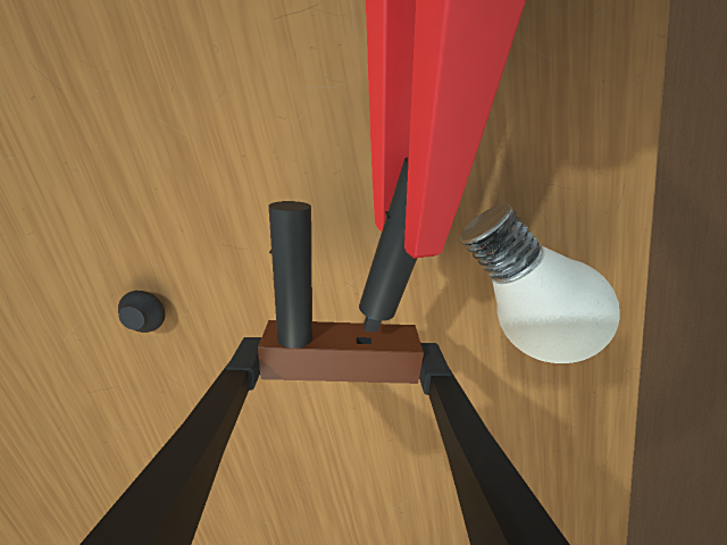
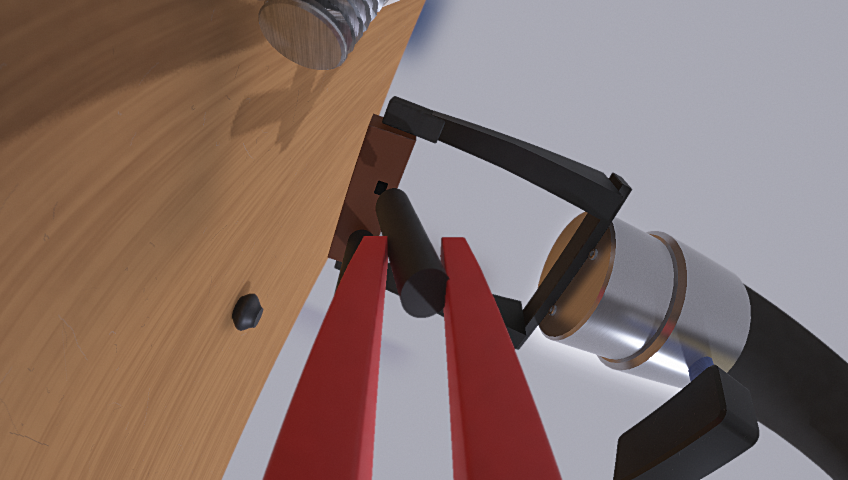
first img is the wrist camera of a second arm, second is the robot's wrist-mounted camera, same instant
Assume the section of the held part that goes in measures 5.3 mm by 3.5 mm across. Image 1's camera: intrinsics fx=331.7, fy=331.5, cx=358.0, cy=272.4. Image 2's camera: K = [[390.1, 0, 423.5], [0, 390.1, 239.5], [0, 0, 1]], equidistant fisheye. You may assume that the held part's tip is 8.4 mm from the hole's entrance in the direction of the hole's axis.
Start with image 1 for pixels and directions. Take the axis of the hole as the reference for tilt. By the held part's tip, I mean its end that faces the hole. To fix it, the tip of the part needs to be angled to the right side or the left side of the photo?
It needs to be angled to the right side.

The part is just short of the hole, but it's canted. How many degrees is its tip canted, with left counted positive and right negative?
+11°

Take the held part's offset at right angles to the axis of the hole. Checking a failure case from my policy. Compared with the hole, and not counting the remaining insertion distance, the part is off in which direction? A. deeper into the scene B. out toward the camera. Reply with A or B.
B

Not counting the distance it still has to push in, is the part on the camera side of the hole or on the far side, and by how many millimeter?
On the camera side, 3.0 mm.

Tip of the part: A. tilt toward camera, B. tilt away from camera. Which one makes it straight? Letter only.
A

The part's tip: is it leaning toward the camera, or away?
away

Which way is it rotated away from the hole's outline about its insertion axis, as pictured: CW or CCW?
CCW

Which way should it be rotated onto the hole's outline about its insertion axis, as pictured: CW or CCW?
CW

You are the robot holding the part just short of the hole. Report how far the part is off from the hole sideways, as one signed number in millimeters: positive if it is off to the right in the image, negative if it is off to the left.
+2.1 mm

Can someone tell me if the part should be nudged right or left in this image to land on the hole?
It should be nudged left.
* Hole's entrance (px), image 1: (363, 340)
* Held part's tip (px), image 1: (370, 328)
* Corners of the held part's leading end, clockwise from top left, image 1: (362, 324), (376, 325), (377, 332), (364, 331)
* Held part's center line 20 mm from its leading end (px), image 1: (384, 287)
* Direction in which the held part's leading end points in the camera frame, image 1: [-0.23, 0.80, 0.56]
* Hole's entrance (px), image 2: (380, 188)
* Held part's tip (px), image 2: (388, 196)
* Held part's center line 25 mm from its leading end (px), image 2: (399, 224)
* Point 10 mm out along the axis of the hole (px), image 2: (378, 200)
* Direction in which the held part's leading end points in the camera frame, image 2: [-0.21, -0.45, 0.87]
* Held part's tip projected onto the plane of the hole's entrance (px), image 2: (390, 186)
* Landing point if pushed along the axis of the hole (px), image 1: (368, 346)
